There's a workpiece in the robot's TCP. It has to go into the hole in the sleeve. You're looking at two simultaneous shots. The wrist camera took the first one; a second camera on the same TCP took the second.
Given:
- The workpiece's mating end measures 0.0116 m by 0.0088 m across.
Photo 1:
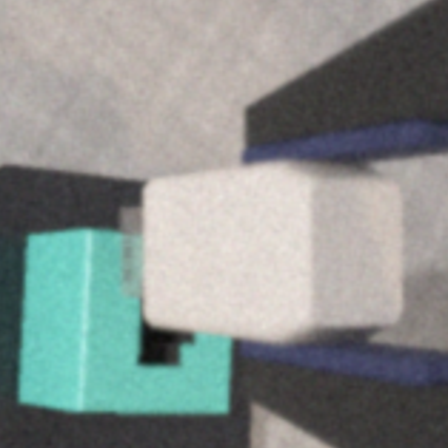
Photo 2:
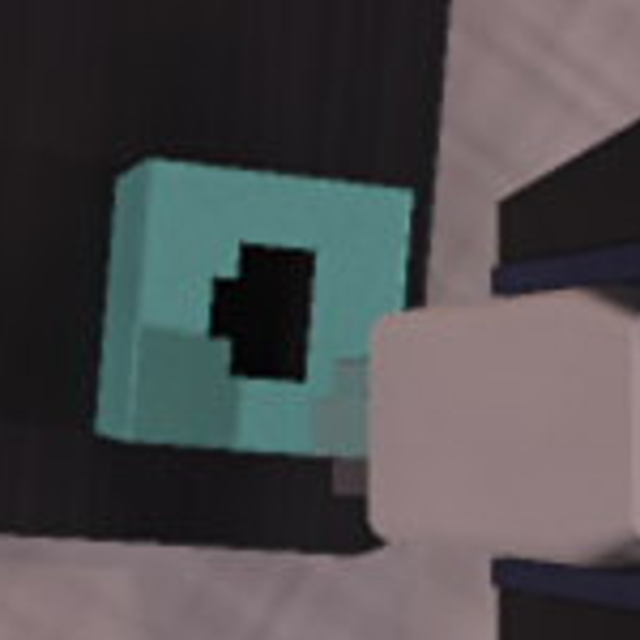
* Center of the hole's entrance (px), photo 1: [161, 324]
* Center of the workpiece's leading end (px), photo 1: [144, 252]
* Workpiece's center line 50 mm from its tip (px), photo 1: [342, 252]
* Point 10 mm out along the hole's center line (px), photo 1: [199, 325]
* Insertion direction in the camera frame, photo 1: [-0.52, 0.04, 0.86]
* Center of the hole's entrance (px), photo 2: [272, 313]
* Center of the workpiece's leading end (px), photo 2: [366, 426]
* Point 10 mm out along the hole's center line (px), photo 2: [299, 310]
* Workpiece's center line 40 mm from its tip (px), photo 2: [598, 426]
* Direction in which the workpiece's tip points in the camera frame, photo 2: [-0.40, 0.00, 0.91]
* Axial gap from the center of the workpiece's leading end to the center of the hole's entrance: 7.4 mm
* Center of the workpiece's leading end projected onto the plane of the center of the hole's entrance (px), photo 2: [344, 423]
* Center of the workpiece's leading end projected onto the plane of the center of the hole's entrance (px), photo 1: [117, 254]

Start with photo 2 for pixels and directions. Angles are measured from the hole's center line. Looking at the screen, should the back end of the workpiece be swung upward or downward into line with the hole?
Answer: downward

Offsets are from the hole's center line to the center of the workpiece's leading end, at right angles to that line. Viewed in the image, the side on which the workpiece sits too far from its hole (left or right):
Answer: Right

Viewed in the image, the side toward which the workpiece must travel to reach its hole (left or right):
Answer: Left

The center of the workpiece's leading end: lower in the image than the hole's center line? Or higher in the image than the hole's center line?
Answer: Lower

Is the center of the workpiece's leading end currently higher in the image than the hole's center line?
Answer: No

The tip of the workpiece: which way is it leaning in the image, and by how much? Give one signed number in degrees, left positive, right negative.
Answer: 7.4°

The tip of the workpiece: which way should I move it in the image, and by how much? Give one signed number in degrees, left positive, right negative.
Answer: -7.4°

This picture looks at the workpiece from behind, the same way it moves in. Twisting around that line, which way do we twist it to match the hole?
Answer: Clockwise.

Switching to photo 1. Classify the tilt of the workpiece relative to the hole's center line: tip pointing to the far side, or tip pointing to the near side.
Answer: Far side

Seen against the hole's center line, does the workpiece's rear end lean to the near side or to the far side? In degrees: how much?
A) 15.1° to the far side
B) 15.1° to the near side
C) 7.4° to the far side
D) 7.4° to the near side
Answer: D

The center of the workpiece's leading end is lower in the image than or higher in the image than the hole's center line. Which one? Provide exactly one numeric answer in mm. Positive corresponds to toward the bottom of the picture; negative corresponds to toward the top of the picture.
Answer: -10.0
